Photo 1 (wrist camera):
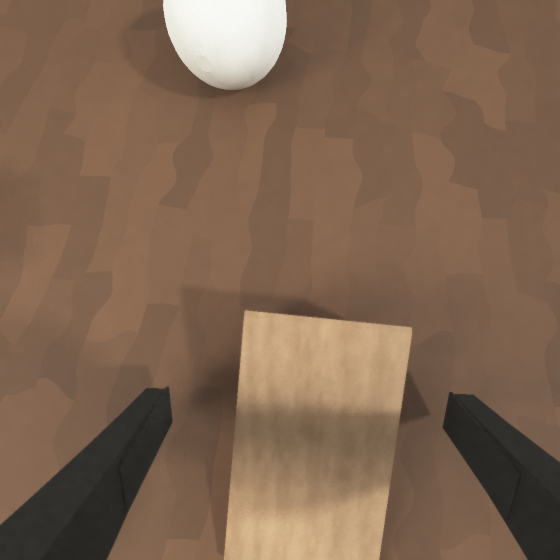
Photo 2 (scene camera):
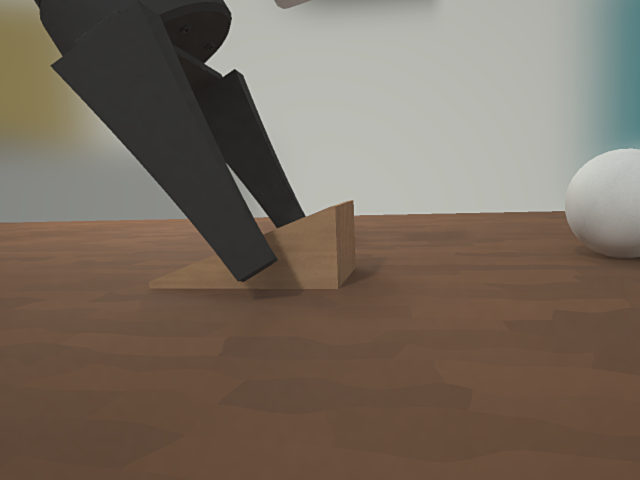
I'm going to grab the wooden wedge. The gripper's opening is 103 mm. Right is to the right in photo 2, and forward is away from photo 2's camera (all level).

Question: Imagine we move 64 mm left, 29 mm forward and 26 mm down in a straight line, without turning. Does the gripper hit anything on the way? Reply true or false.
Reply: true
